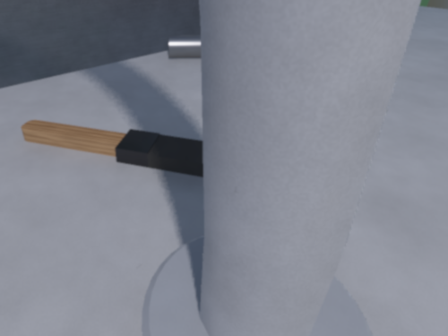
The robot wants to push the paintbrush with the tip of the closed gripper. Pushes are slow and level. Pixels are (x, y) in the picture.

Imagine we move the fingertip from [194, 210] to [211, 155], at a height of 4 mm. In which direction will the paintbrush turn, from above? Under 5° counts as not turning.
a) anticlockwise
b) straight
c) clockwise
a

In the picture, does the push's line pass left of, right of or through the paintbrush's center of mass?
Right of it

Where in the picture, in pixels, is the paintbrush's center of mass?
[121, 144]

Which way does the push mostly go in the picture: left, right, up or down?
up
